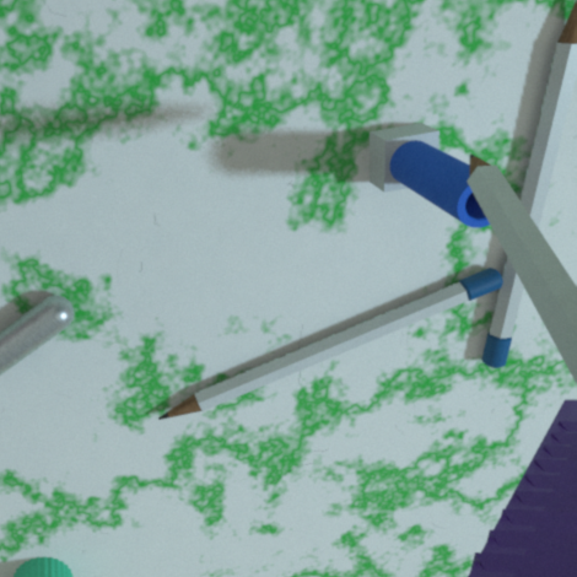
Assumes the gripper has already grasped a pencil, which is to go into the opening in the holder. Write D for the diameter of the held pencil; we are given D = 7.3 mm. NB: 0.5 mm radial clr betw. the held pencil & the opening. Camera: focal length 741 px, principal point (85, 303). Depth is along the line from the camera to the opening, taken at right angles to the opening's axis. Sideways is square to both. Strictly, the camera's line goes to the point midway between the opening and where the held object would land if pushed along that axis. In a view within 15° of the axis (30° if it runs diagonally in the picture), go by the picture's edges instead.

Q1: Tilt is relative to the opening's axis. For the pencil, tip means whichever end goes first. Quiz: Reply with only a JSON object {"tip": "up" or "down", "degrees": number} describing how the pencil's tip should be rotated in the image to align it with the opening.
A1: {"tip": "down", "degrees": 13}
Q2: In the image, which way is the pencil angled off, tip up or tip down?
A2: Tip up
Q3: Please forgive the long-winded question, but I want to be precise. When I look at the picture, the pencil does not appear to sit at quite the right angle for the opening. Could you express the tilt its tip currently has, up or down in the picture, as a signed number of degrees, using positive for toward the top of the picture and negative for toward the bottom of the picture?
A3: +13°
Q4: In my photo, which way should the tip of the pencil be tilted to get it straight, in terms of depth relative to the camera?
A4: Toward the camera
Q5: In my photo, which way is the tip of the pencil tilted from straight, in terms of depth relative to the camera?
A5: Away from the camera
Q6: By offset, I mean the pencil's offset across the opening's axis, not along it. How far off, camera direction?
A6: 10 mm too close to the camera.
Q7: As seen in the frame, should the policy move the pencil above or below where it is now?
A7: Below
